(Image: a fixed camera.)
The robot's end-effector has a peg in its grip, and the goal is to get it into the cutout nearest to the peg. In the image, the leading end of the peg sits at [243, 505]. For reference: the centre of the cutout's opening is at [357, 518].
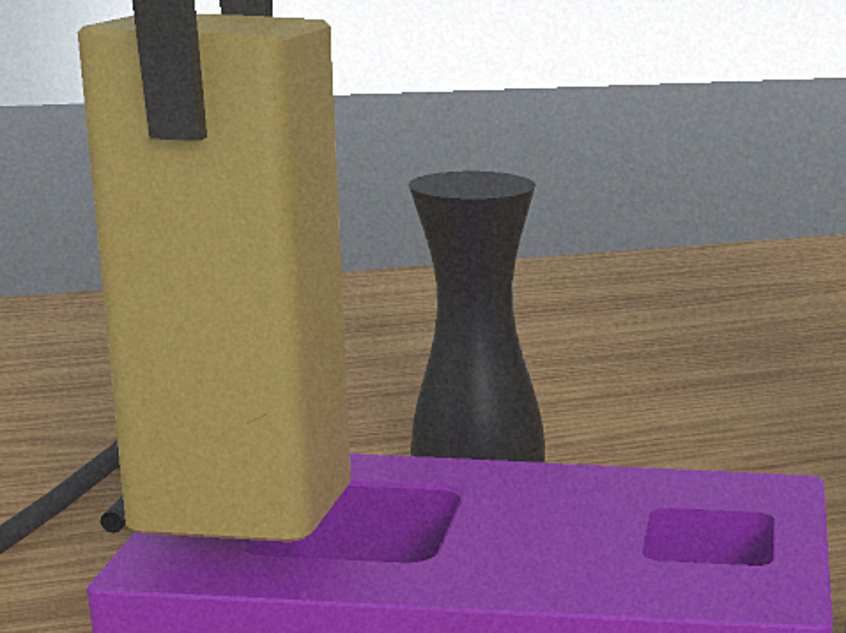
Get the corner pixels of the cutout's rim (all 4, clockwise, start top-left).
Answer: [291, 479], [464, 487], [430, 562], [239, 552]
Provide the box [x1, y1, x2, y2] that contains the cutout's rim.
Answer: [239, 479, 464, 562]
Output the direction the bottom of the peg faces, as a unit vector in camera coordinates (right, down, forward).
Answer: [-0.04, 0.93, 0.36]
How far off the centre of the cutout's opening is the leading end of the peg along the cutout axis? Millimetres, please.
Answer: 7.8 mm
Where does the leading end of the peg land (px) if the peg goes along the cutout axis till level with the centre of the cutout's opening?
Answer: [245, 536]
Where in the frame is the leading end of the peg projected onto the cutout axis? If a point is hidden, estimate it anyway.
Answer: [355, 488]
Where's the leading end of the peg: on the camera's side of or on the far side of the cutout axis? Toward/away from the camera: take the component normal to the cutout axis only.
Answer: camera's side
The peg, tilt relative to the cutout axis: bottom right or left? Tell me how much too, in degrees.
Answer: left, 1°
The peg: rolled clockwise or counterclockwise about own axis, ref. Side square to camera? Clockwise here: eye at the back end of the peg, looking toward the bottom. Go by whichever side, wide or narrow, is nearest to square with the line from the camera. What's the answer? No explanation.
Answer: clockwise
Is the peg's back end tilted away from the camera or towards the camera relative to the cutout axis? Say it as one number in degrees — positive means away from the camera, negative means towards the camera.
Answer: 2
